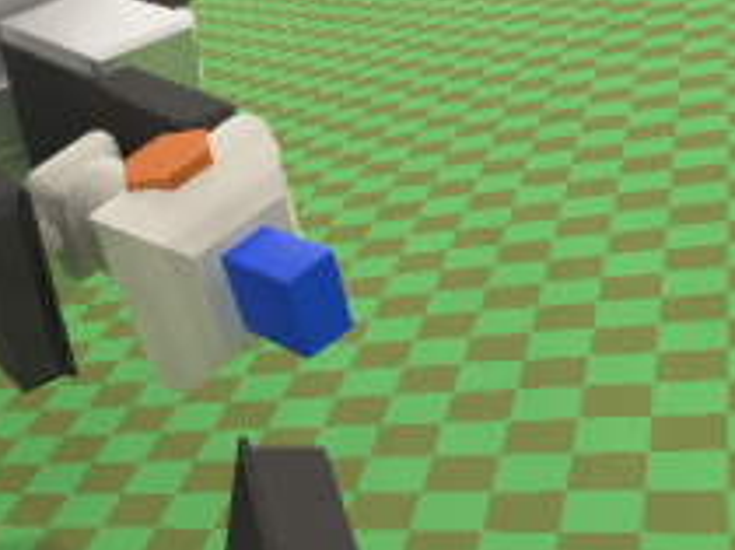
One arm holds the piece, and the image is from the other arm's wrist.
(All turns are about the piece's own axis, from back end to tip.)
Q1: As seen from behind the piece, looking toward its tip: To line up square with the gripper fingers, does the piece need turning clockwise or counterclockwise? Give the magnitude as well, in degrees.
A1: 9.8 deg counterclockwise
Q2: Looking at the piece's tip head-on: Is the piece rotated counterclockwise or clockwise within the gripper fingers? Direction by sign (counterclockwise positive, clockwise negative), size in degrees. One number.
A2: +9.8
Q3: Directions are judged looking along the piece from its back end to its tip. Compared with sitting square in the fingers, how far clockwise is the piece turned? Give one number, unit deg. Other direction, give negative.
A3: +9.8
